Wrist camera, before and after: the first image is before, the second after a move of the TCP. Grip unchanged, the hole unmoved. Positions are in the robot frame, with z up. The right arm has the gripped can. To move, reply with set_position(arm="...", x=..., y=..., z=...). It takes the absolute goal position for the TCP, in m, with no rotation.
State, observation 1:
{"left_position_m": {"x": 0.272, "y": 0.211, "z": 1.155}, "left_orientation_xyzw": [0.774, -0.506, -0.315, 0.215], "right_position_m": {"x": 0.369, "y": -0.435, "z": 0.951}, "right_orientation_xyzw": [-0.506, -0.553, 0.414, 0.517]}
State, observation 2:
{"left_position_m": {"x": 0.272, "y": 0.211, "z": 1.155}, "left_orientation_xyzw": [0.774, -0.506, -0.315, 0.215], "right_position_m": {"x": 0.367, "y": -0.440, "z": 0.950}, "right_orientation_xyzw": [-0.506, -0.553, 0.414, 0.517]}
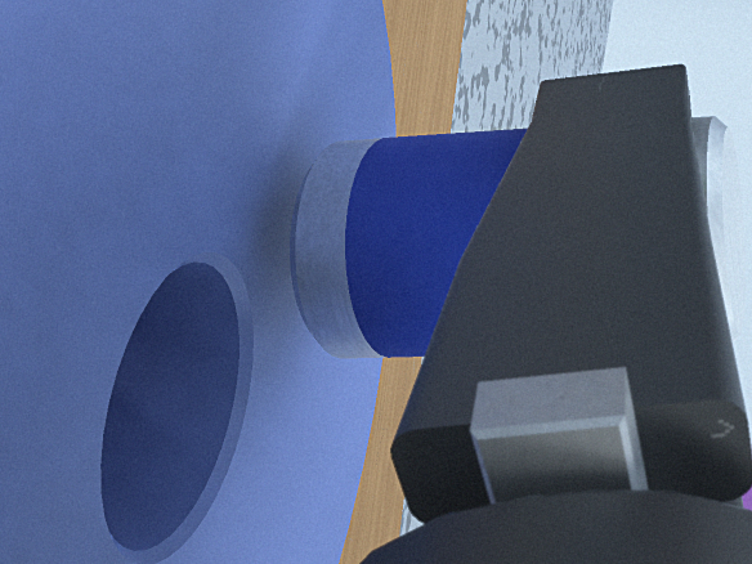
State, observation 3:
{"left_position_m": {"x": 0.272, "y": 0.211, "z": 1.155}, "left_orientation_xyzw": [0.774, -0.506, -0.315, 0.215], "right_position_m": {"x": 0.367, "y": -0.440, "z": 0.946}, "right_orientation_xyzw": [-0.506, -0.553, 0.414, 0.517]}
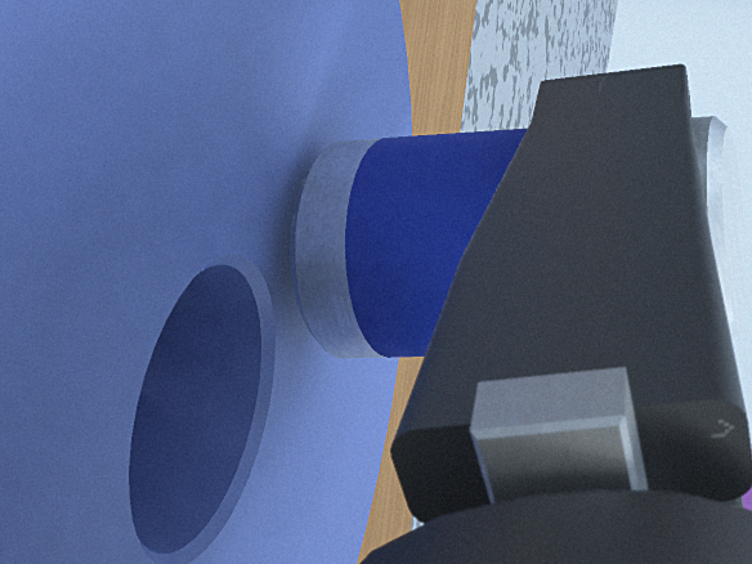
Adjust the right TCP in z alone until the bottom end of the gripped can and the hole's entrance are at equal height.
set_position(arm="right", x=0.367, y=-0.440, z=0.942)
